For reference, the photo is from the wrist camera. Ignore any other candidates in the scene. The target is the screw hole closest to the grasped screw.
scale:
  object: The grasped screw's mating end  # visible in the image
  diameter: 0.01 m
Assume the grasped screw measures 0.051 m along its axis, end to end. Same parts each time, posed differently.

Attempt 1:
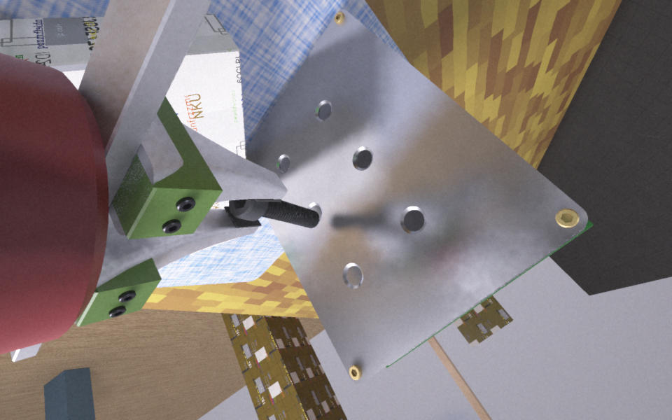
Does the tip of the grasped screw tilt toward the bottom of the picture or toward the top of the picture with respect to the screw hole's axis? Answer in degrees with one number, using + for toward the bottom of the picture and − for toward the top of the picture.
6
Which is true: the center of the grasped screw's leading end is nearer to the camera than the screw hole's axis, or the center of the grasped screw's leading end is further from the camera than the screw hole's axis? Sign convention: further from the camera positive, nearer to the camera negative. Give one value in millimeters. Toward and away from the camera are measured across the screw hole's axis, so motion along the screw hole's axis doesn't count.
-8.5
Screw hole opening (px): [314, 213]
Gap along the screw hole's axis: 10.0 mm

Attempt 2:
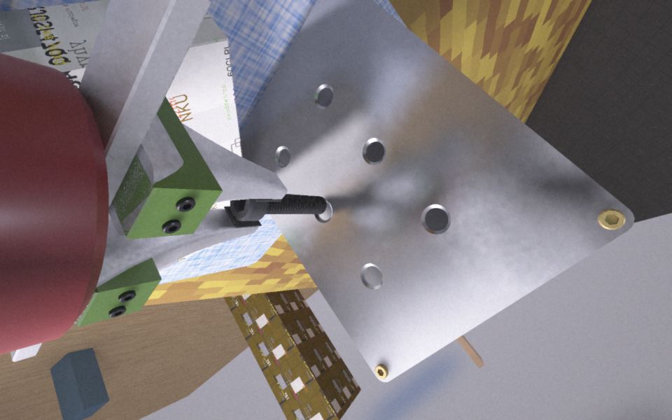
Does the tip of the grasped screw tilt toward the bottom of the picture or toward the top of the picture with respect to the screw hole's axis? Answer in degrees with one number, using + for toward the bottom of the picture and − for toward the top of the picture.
4
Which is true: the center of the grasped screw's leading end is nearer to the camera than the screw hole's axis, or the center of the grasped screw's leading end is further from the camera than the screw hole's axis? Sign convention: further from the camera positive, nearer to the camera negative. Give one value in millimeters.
-1.2
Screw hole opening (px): [322, 211]
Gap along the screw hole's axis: 3.5 mm
